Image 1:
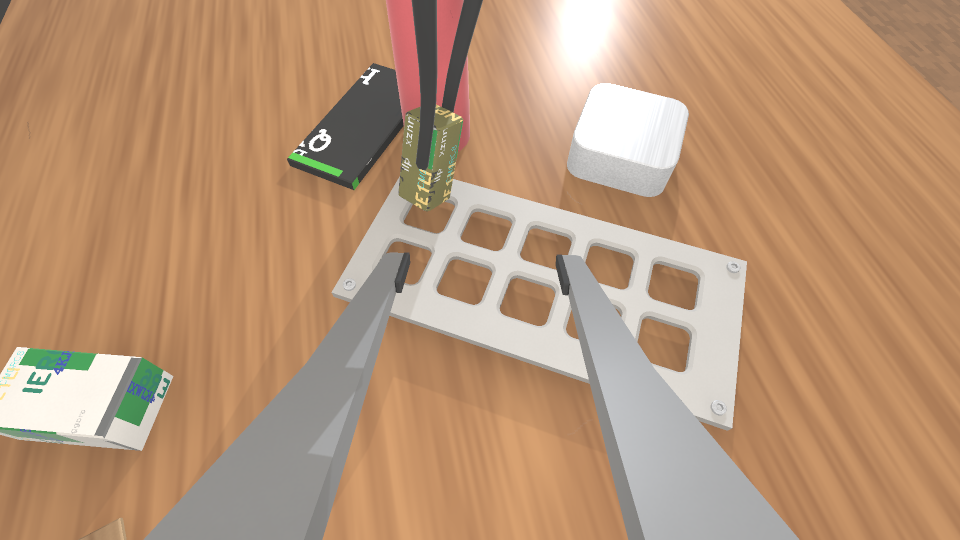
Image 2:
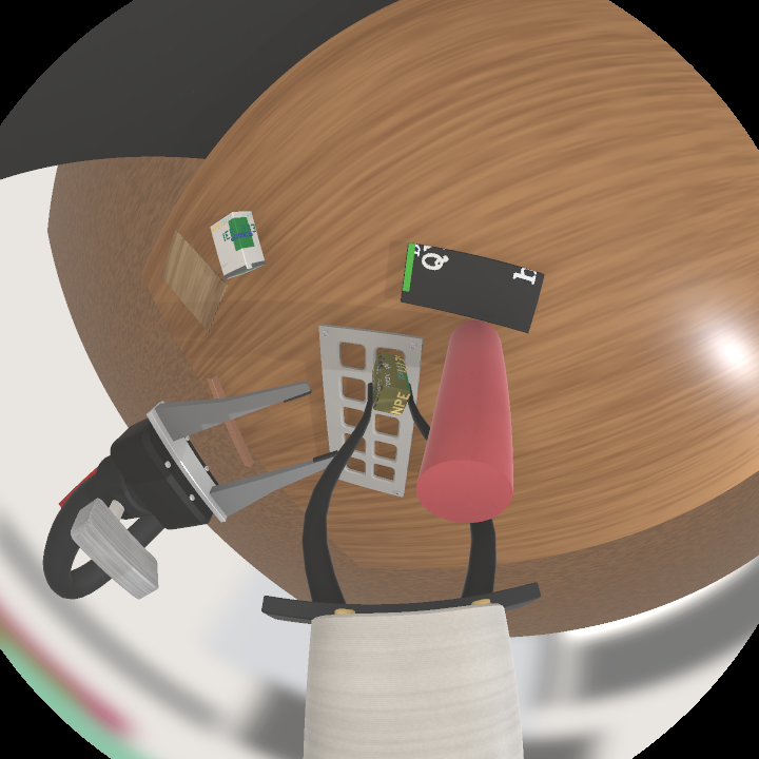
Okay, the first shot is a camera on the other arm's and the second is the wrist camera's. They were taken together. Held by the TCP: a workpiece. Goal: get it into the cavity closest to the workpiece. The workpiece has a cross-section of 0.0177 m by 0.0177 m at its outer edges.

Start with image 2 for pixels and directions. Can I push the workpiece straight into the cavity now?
No. Tilt the workpiece's rear end 19 deg left and 4 deg up in the image, pivoting on its leading end. Turn it 16 deg counterclockwise, as seen from its rear end. Shift the workpiece 1.4 mm left and 2.2 mm down in the image. Then push it straight in.
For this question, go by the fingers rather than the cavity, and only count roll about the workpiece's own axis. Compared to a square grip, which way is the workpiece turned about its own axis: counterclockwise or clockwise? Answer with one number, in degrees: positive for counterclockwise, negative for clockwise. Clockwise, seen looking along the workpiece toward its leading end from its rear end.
-16
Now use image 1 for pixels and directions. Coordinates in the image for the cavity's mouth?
(429, 210)
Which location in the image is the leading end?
(424, 196)
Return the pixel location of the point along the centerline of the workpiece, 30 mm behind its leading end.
(432, 135)
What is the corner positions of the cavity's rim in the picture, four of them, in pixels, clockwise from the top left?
(417, 188), (457, 200), (441, 233), (399, 220)
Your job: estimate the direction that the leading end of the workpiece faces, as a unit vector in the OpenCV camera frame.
[-0.19, 0.73, 0.66]
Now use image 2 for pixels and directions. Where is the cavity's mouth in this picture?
(388, 363)
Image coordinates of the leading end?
(388, 365)
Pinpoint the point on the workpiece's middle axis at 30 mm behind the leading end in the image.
(390, 392)
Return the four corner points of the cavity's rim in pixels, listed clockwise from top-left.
(375, 347), (404, 352), (402, 378), (374, 373)
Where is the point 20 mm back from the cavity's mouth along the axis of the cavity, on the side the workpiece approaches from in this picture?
(379, 376)
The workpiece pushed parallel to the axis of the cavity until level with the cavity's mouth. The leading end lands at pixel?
(390, 360)
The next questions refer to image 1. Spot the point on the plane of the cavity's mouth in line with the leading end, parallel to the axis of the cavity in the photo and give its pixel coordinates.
(425, 206)
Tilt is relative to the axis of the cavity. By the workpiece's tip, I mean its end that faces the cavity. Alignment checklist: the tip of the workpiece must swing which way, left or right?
right
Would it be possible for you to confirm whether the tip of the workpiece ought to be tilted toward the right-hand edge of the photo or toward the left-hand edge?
It ought to be tilted toward the right-hand edge.
